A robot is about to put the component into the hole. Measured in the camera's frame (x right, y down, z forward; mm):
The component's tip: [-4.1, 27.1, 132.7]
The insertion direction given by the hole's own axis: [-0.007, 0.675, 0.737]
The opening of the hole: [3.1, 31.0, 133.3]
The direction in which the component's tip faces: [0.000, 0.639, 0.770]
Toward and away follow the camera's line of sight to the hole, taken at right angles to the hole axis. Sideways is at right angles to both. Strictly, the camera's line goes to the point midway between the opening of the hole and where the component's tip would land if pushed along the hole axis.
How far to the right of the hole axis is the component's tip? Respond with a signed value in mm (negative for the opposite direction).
-7.2
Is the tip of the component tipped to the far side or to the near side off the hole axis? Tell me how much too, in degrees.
3 deg to the far side
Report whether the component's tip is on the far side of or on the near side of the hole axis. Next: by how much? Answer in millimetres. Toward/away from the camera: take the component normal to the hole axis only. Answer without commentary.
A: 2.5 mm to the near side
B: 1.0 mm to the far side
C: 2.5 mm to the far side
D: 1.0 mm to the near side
C
